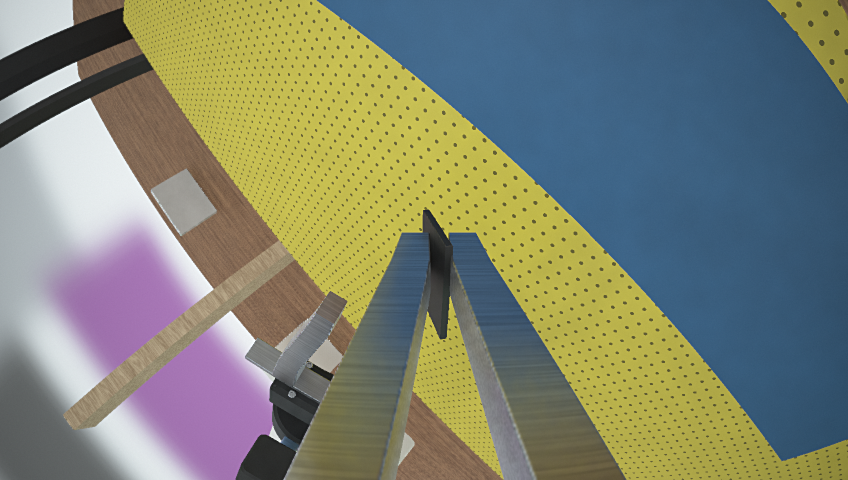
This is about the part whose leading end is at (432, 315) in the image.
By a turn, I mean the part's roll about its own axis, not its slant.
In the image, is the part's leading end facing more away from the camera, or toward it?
away
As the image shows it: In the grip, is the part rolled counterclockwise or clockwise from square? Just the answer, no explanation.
counterclockwise
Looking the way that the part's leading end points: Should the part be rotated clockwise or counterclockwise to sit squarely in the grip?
clockwise
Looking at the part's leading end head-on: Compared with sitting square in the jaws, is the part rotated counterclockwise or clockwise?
clockwise
